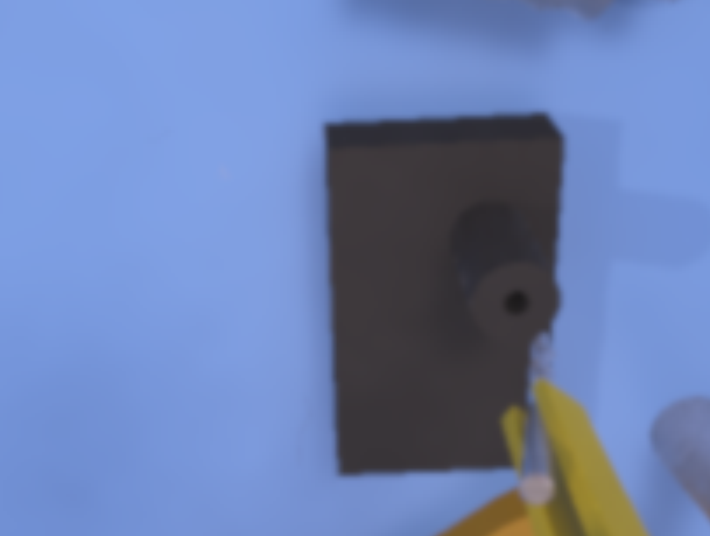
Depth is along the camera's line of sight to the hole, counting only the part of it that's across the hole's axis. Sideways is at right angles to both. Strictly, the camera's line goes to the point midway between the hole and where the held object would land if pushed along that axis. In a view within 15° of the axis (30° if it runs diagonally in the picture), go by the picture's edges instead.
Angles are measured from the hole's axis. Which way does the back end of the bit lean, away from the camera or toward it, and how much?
Toward the camera, 16 degrees.
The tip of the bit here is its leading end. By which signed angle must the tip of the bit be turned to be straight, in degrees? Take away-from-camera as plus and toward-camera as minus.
-16°
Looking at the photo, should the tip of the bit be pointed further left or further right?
It should be pointed further left.
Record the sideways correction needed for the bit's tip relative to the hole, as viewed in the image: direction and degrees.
Left, 8°
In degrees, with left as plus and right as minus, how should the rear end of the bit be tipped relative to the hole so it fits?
-8°
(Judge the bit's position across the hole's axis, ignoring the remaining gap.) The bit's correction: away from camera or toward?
Away from the camera.
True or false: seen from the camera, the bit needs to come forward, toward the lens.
False
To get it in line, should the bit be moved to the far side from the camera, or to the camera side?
To the far side from the camera, 8 mm.
